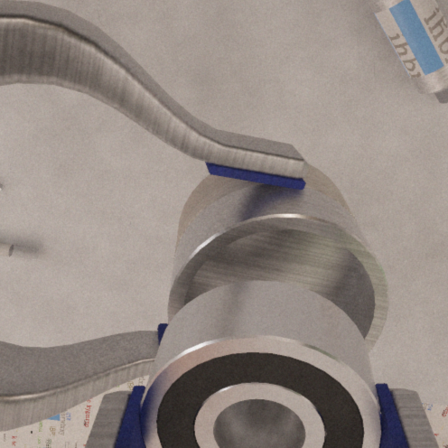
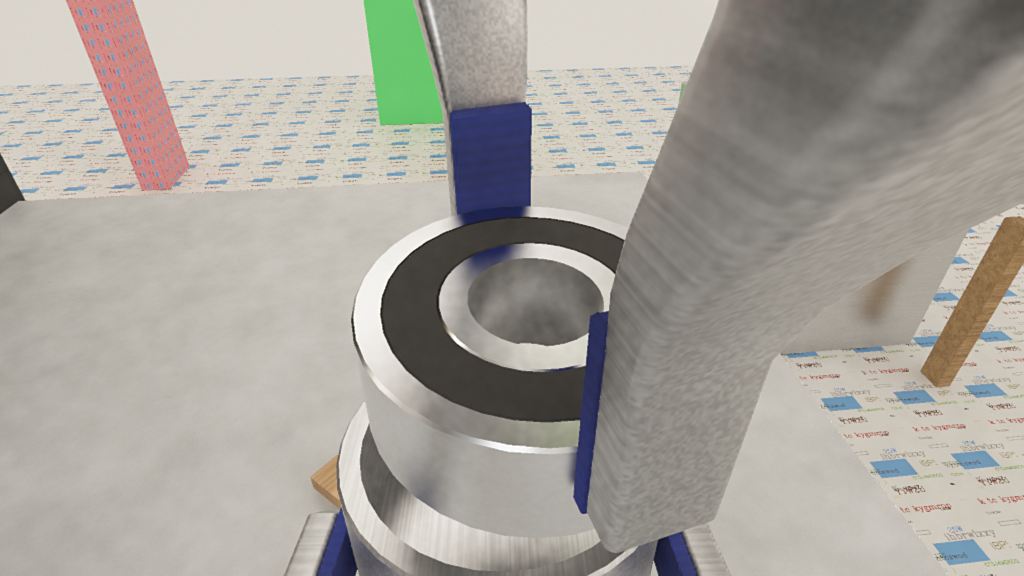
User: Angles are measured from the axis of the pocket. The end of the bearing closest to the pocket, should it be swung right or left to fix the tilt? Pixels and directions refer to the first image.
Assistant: It should be swung left.
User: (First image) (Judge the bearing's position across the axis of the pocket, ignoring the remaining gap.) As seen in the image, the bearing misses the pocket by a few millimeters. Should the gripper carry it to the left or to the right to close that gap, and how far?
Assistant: To the right, 4 mm
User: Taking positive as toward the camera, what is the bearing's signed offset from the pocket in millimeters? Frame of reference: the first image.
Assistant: -1 mm
